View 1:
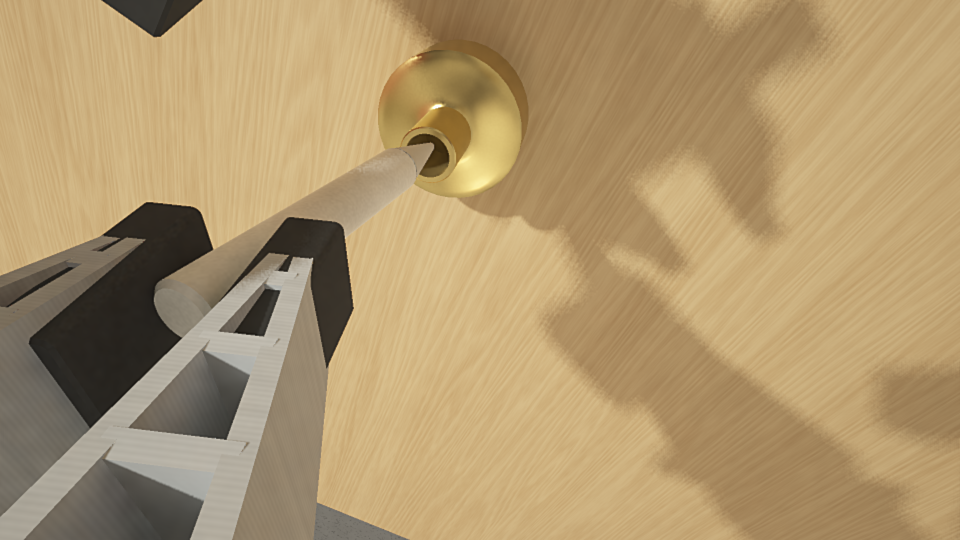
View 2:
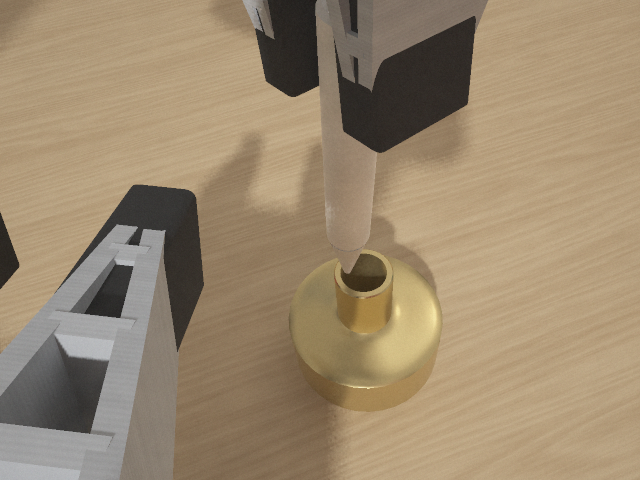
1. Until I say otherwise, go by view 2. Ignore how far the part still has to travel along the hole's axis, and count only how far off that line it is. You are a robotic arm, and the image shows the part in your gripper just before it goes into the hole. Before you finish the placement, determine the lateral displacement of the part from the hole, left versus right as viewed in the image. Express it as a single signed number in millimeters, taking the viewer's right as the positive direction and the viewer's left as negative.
-5.0 mm
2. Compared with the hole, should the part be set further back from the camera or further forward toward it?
Further back
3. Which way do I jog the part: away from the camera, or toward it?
away
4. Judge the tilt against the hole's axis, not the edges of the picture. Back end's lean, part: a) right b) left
a
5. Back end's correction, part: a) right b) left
b
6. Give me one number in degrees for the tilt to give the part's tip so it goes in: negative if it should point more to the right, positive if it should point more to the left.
-2°
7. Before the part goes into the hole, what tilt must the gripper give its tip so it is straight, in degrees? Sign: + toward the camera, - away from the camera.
+8°
